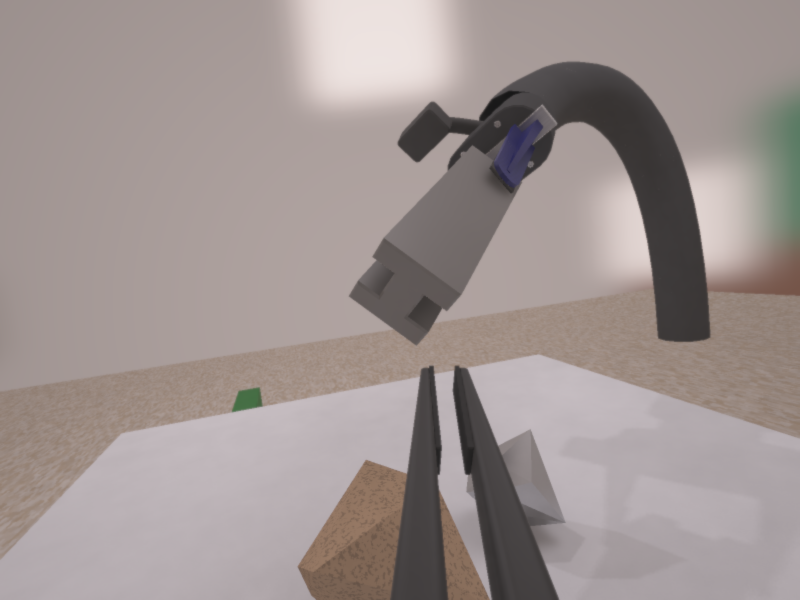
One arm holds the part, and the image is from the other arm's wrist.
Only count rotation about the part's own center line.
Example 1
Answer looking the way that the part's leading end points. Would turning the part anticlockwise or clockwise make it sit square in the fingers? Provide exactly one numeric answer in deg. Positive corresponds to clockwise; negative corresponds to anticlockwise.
-14
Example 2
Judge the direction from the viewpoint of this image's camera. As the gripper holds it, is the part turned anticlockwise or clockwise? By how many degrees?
Anticlockwise, 14°
